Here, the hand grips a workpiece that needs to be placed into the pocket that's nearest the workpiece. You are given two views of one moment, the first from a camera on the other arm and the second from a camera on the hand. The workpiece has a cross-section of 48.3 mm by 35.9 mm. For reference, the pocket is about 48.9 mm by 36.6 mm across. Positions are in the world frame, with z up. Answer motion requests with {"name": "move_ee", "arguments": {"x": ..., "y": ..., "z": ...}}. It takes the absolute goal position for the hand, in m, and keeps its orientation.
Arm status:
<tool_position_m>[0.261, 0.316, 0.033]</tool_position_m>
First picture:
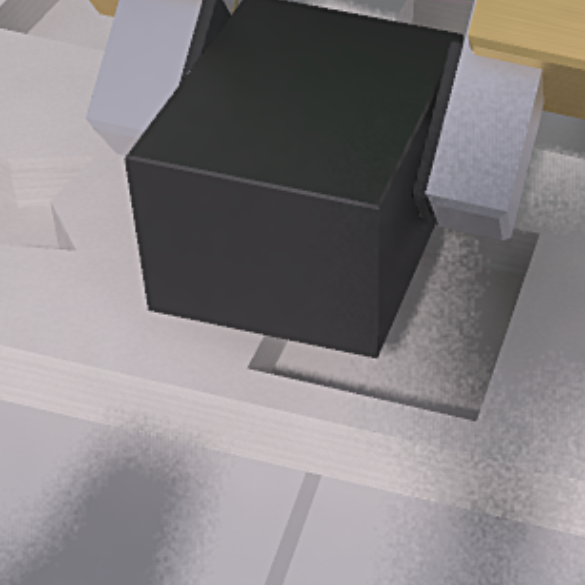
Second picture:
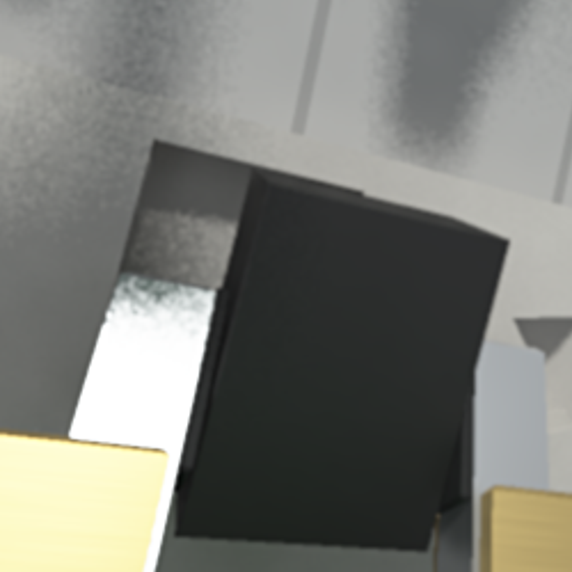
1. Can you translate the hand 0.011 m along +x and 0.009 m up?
{"name": "move_ee", "arguments": {"x": 0.272, "y": 0.316, "z": 0.042}}
